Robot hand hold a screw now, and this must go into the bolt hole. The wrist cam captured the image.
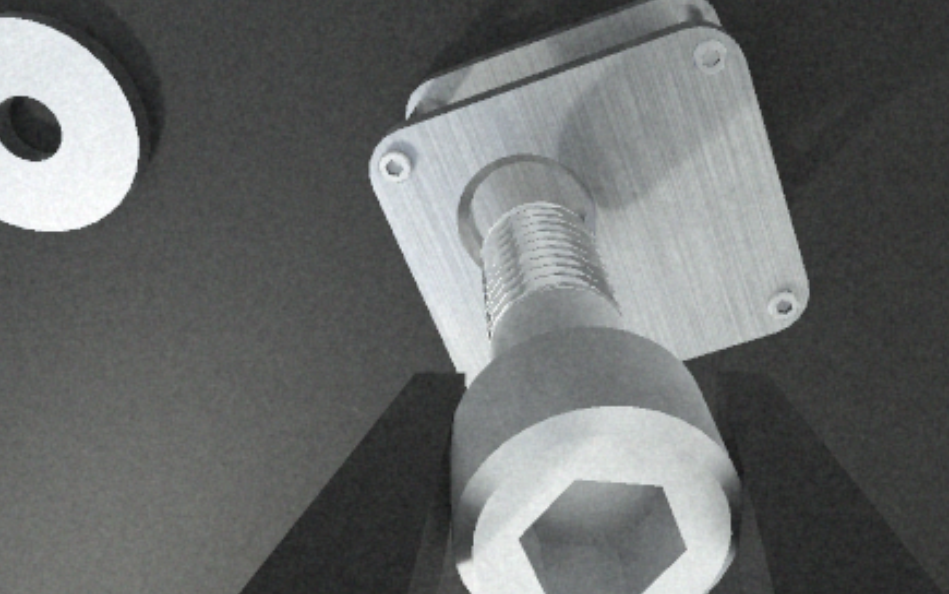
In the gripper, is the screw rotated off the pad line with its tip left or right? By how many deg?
Left, 8°

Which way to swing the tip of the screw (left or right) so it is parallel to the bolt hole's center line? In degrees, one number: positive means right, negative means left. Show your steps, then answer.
Tip at (538, 255)
50 mm back along its center line: (575, 416)
If it were straight, that would be at (519, 408)
The difference has a component of 56.1 px right
At about 8.09 px/mm, that's 56.1 / 8.09 = 6.9 mm
Its back end leans asin(6.9 / 50) = 8° that way, so its tip points left
So: 8

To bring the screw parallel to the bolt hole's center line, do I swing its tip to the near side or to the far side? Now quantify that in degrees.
0°

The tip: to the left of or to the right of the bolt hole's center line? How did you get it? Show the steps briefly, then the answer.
Tip at (538, 255), bolt hole at (526, 221)
Gap along the axis ≈ 12.6 mm
Pushed straight in, it lands at (541, 228)
Its miss has a component of 15.7 px right
Scale that way ≈ 5.63 px/mm
Offset = 15.7 / 5.63 = 2.8 mm
So: Right
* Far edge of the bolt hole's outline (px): (519, 275)
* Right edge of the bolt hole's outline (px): (584, 230)
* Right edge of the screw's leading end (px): (591, 260)
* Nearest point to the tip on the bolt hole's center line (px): (522, 248)
